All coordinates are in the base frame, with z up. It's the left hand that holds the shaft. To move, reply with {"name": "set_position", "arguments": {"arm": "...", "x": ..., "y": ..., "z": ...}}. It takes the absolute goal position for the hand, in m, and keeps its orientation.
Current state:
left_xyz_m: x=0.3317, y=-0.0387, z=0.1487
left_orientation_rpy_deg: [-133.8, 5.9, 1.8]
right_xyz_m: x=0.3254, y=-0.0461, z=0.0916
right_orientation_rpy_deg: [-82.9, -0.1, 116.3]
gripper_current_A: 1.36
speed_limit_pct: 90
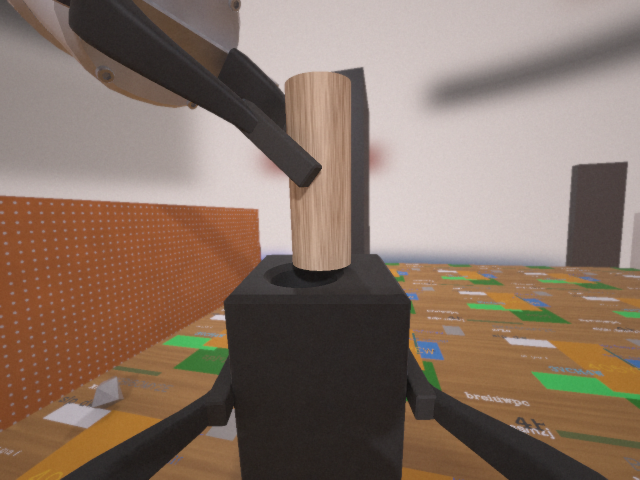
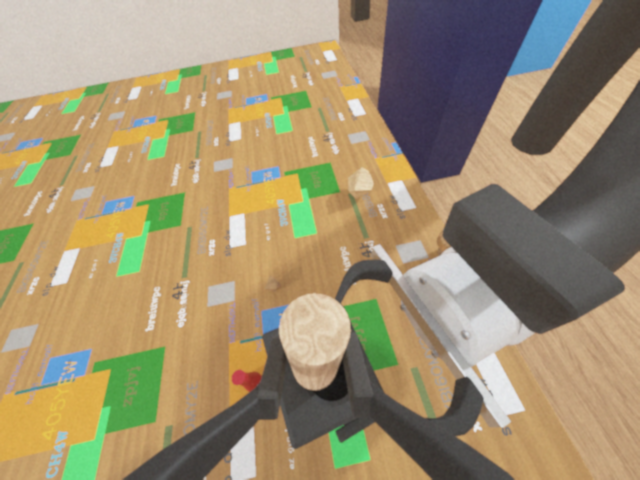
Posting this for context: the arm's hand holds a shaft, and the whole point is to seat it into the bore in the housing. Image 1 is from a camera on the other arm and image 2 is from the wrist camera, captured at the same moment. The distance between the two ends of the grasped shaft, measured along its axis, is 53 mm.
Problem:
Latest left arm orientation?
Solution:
[-133.8, 5.9, 1.8]
